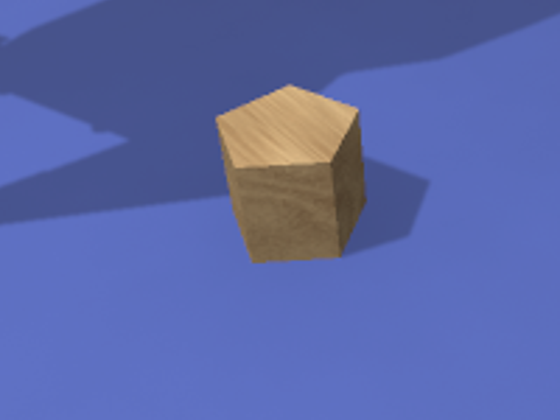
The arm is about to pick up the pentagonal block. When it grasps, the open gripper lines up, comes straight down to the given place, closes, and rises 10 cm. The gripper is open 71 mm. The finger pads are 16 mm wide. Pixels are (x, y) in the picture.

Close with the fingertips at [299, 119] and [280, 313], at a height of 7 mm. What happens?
It's held firmly, and lifts cleanly.
